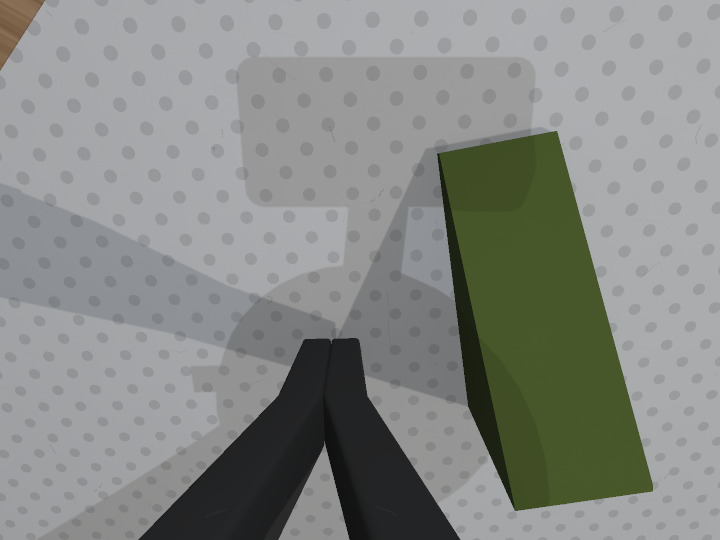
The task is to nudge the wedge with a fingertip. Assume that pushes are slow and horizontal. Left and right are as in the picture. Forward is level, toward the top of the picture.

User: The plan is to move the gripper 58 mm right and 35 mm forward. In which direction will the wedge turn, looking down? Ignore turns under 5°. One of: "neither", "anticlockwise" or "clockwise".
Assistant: clockwise
